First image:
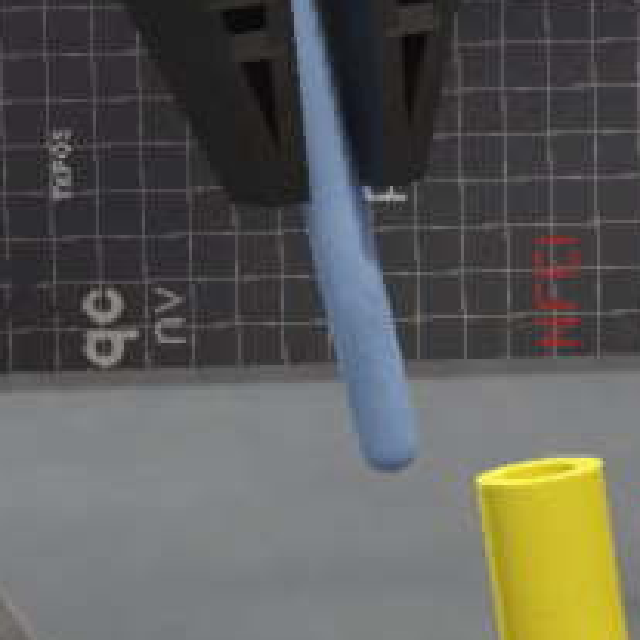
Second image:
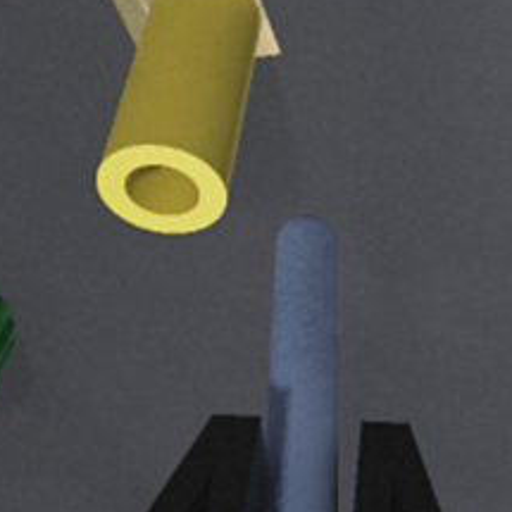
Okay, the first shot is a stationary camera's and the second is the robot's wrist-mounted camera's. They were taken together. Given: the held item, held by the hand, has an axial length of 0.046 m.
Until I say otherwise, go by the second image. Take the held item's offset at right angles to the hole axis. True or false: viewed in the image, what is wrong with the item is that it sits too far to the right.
True
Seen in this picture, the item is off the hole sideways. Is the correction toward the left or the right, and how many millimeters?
Toward the left, 11.0 mm
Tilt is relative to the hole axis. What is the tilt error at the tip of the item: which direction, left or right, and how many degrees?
Left, 4.3°
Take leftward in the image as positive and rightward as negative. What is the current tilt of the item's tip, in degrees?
4.3°
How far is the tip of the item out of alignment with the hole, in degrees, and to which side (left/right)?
4.3 degrees, left
